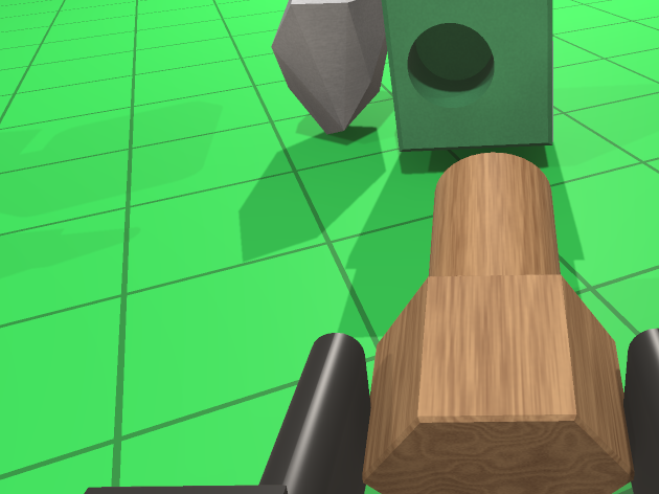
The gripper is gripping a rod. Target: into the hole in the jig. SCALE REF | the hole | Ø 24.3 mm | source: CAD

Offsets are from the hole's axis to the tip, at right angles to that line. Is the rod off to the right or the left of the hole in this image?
The right
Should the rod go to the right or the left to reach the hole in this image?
The left
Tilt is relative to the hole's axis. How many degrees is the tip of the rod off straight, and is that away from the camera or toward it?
14.9°, toward the camera
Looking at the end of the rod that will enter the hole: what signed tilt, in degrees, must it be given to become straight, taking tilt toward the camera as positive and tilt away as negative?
-14.9°
